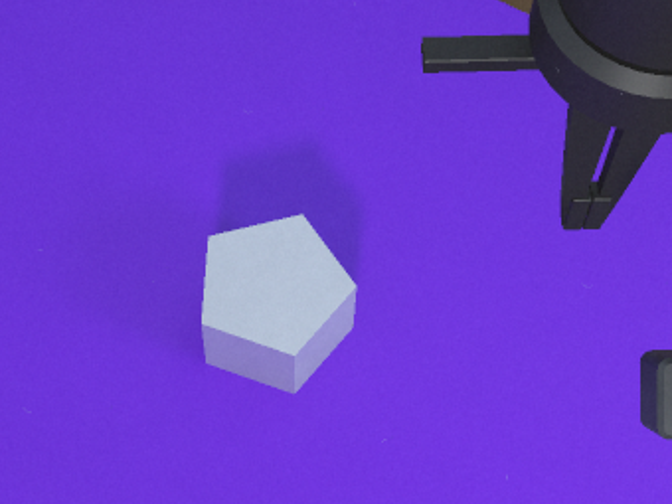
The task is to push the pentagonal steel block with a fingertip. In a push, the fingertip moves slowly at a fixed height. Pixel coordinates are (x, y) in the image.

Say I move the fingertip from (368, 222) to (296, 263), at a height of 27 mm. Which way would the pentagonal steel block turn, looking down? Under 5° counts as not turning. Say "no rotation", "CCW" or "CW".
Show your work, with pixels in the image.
In the image, it goes mostly left.
The center of mass is at (273, 303).
The push's line passes above the center of mass.
Pushing left, above the center of mass, turns it counterclockwise.
Answer: CCW
